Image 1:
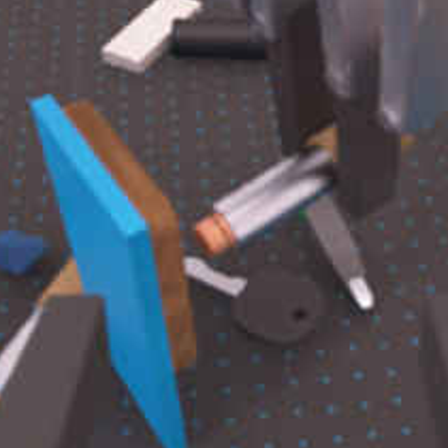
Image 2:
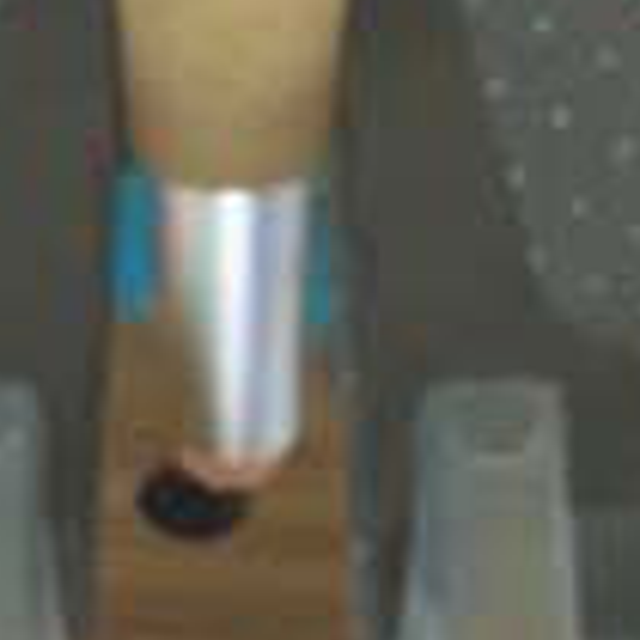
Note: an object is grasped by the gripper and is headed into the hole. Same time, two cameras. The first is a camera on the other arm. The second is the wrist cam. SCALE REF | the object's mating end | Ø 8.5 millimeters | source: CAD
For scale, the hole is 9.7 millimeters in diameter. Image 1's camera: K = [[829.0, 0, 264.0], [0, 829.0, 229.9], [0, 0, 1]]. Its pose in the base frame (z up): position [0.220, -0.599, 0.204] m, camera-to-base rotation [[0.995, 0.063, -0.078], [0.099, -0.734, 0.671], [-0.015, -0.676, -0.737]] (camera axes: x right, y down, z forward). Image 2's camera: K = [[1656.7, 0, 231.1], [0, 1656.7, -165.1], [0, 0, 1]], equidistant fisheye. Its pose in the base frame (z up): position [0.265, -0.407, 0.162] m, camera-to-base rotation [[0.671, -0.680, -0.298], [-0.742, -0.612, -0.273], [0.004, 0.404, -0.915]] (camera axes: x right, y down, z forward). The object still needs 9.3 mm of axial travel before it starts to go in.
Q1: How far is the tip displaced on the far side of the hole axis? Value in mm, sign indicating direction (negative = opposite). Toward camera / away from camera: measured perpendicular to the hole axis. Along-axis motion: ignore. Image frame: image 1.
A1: -4

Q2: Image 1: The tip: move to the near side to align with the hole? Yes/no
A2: No

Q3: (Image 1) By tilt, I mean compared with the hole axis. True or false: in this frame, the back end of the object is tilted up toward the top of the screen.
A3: True

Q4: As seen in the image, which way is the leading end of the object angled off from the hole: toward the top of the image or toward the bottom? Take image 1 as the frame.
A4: bottom
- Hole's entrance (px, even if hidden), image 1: (162, 260)
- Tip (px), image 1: (202, 242)
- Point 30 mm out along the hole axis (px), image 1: (272, 208)
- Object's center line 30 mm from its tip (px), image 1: (305, 177)
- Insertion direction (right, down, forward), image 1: [-0.84, 0.40, -0.35]
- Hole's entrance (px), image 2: (192, 500)
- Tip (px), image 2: (231, 451)
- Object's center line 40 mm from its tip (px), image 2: (231, 80)
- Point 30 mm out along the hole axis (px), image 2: (213, 237)
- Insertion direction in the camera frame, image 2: [-0.07, 0.91, 0.40]
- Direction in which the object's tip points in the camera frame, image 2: [0.00, 0.87, 0.50]
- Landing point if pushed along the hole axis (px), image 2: (224, 524)
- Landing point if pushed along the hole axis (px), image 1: (166, 259)
